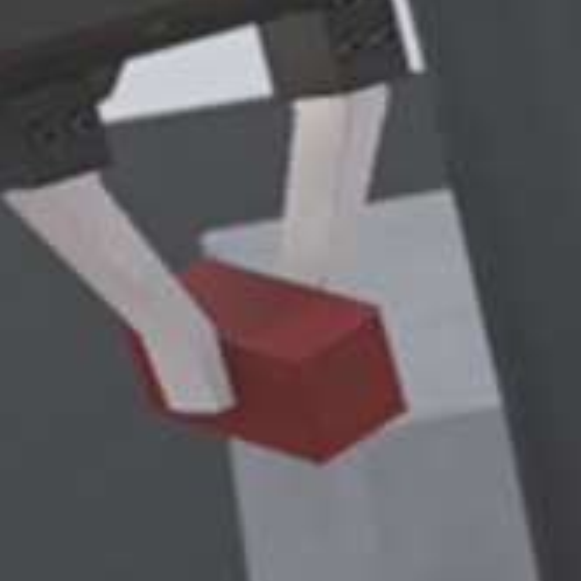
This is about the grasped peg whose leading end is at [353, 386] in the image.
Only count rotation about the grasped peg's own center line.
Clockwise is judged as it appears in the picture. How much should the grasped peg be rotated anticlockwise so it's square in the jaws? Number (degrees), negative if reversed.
-10.0
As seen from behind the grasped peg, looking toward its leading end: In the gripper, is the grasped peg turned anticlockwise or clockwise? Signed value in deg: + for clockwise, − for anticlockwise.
+10.0
